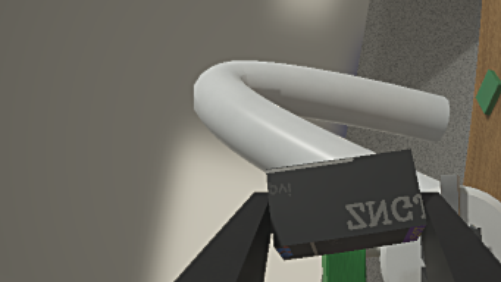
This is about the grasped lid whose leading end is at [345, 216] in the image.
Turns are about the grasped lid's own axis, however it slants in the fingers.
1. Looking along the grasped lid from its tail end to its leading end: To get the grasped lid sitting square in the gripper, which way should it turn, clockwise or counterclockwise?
clockwise
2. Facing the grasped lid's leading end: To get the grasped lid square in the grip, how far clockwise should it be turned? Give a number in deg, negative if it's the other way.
-8.6
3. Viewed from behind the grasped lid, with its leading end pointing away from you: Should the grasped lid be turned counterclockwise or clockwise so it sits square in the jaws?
clockwise
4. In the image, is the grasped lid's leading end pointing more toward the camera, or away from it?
away
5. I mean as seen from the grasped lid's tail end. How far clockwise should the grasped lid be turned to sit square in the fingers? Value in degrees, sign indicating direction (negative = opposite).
8.6
